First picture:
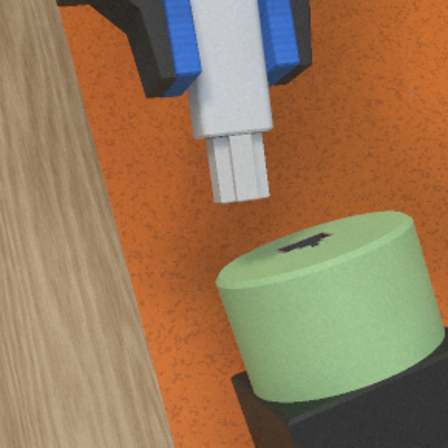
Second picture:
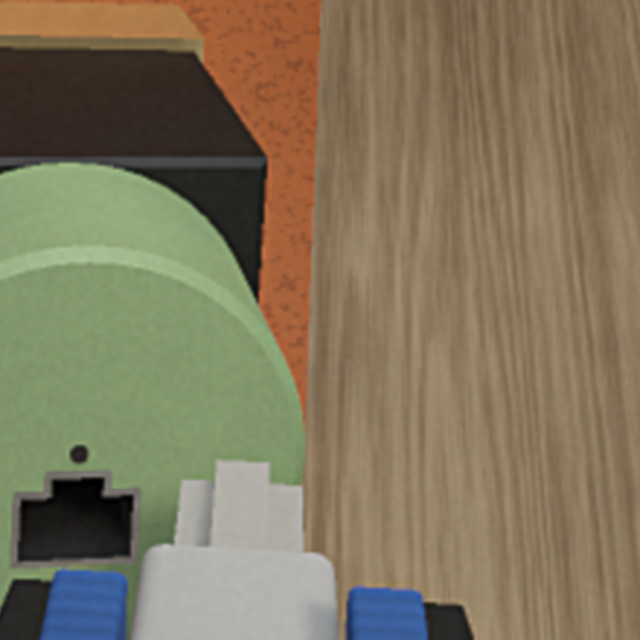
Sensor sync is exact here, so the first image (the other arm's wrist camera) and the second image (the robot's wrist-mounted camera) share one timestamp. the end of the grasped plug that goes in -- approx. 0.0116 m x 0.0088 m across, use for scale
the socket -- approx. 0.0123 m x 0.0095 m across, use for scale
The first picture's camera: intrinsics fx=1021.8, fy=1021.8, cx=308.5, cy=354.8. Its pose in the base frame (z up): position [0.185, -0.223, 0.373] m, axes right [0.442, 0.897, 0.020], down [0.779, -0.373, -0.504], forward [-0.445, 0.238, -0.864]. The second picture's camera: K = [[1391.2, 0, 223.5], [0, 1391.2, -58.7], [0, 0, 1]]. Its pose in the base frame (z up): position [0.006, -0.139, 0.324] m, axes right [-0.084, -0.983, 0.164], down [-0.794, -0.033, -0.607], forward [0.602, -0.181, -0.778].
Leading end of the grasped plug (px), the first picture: [241, 200]
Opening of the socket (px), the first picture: [304, 242]
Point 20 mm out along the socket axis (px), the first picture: [279, 166]
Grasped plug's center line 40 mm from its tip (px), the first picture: [218, 22]
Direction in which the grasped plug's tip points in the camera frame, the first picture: [0.12, 0.97, 0.20]
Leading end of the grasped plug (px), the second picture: [240, 512]
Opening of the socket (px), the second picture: [75, 528]
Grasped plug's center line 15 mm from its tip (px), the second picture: [236, 610]
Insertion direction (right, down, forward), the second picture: [-0.17, -0.15, 0.97]
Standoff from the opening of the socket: 16.7 mm
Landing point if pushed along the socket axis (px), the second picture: [212, 429]
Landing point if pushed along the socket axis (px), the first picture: [264, 267]
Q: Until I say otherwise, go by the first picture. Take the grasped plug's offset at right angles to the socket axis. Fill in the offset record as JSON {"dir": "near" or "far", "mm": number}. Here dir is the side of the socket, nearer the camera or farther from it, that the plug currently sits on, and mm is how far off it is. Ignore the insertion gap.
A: {"dir": "near", "mm": 14.3}
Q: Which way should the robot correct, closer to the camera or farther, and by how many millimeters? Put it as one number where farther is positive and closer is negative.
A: +14.3 mm
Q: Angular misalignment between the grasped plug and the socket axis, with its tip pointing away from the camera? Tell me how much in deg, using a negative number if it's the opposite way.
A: -5
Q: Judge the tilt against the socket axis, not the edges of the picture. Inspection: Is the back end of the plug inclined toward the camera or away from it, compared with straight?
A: The back end is inclined 5° away from the camera.
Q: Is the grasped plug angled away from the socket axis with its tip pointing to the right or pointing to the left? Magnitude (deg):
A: Left, 11°
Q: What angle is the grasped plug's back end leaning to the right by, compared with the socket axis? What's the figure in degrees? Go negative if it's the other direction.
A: +11
